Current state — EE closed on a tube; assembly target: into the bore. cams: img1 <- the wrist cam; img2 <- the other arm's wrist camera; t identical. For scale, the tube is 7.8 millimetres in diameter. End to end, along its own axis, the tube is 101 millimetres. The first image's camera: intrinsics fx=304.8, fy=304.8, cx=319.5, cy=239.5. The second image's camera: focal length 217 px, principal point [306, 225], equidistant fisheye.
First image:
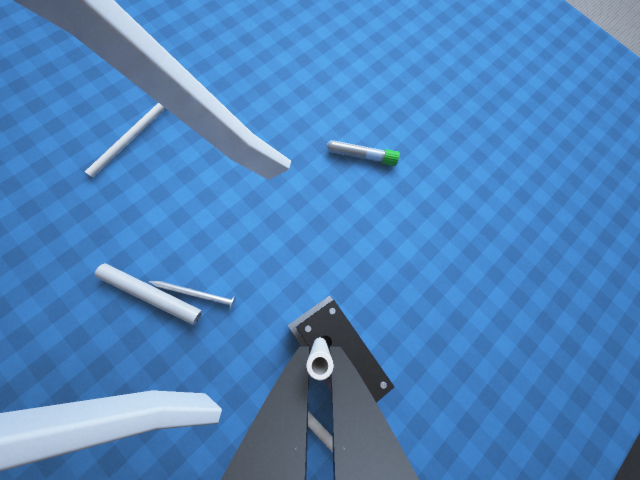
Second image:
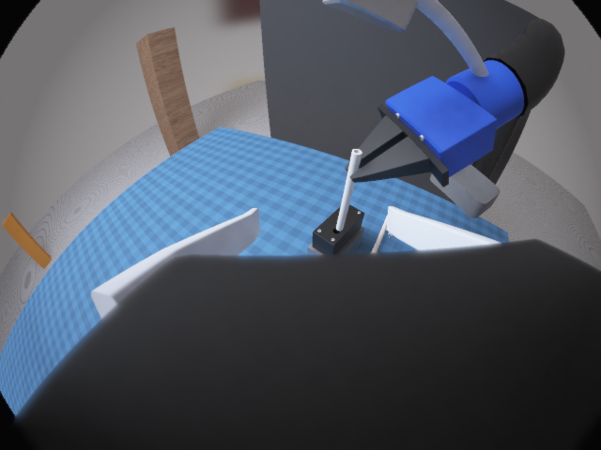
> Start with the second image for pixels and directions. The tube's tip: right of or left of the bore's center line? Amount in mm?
Right, 2.6 mm
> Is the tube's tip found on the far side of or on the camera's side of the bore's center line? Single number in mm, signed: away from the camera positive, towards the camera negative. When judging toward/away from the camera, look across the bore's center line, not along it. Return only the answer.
-3.8
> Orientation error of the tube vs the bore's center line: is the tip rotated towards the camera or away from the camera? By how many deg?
Away, 4.8 degrees
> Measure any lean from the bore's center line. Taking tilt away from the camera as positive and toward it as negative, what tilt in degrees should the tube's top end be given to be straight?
+4.8°
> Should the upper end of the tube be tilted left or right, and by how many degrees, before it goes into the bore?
Left, 2.6 degrees
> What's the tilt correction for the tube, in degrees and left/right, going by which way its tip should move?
2.6° right
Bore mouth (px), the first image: [325, 342]
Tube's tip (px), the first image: [319, 344]
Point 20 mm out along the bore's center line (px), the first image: [329, 344]
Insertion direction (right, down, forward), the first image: [-0.09, 0.27, 0.96]
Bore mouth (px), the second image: [336, 231]
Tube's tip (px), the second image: [339, 228]
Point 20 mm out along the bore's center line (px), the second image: [338, 219]
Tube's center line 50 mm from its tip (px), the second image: [347, 196]
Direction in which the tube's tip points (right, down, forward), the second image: [-0.02, 0.58, 0.81]
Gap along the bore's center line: 10.4 mm
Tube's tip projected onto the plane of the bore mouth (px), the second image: [338, 233]
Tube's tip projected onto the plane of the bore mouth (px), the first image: [318, 343]
